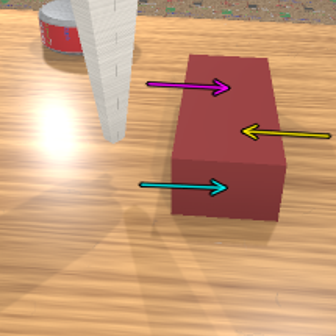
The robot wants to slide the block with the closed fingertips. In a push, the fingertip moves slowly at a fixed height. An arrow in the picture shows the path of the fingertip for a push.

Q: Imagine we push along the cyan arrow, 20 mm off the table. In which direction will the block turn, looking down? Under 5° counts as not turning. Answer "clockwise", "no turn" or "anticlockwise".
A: anticlockwise
